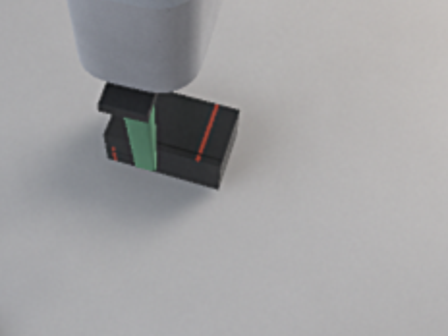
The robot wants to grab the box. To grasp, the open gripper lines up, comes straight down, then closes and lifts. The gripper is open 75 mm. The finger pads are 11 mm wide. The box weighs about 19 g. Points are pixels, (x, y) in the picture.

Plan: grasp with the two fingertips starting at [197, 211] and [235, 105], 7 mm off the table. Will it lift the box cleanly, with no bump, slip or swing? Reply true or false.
true
